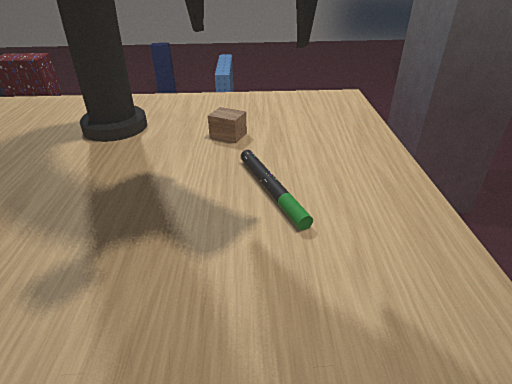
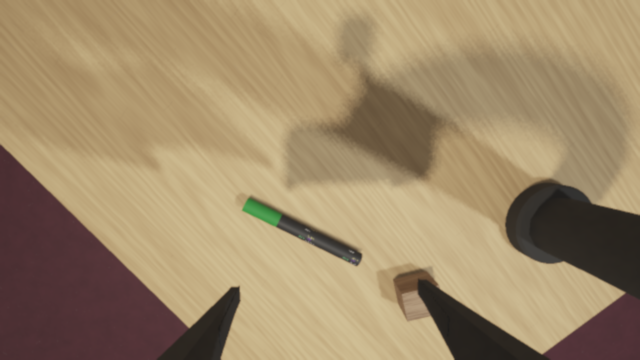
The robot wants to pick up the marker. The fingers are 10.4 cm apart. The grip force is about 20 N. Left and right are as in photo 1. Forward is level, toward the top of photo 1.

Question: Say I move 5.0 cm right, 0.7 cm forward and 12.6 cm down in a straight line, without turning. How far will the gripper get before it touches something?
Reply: All the way
